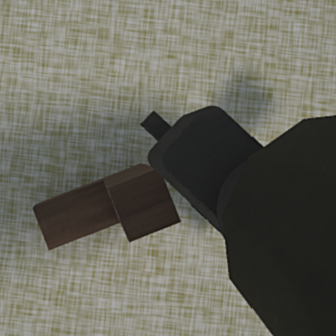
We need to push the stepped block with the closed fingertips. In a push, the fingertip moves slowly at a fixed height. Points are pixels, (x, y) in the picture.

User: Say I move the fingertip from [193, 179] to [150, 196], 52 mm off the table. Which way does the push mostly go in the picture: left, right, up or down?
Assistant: left

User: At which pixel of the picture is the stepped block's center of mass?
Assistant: [116, 202]

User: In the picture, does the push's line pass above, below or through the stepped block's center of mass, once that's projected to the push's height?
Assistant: Through it

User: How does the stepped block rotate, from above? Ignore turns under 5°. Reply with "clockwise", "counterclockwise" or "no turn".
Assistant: no turn
